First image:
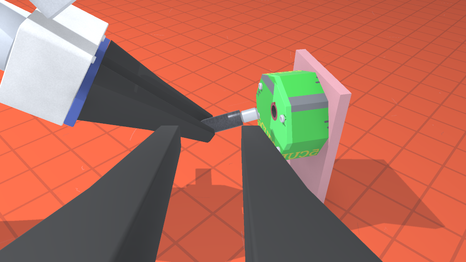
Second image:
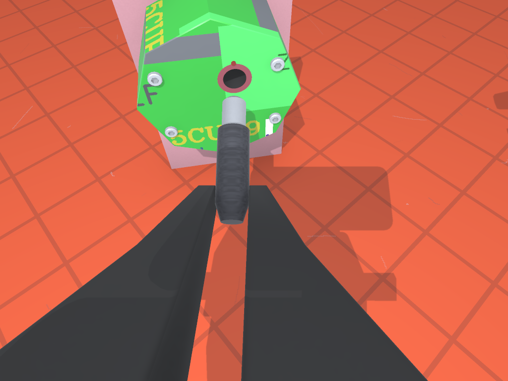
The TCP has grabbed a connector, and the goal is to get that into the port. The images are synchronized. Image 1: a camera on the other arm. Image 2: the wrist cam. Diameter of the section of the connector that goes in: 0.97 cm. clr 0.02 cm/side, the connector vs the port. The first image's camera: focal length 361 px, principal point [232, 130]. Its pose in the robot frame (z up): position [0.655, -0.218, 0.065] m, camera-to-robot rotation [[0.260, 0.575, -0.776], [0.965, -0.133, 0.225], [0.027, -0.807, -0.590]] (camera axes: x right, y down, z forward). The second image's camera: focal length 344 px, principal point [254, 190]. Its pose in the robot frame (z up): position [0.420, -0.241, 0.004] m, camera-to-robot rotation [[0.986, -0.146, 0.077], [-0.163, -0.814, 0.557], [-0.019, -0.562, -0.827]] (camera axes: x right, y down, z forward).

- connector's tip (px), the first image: [258, 112]
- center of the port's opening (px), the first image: [273, 111]
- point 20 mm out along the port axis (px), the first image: [250, 114]
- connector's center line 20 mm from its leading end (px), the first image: [234, 119]
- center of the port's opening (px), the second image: [234, 78]
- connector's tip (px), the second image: [234, 100]
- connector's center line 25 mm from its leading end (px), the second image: [233, 156]
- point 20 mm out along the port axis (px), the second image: [241, 110]
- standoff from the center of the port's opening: 12.6 mm
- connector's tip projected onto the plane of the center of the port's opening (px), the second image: [230, 80]
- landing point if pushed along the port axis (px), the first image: [273, 110]
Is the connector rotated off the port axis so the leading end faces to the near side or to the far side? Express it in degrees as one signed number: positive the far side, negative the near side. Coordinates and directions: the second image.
-16
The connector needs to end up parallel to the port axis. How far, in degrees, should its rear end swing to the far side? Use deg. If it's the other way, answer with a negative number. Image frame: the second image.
-16
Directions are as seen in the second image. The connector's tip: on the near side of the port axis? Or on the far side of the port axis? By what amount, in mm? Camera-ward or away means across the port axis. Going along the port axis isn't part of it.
far side, 0.5 mm
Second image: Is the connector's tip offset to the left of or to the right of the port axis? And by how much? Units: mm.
left, 2.0 mm
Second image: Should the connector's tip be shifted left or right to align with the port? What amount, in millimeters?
right, 2.0 mm
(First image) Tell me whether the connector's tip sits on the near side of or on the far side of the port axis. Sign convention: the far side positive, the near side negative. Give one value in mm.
2.0
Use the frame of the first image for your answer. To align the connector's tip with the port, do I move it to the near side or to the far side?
near side
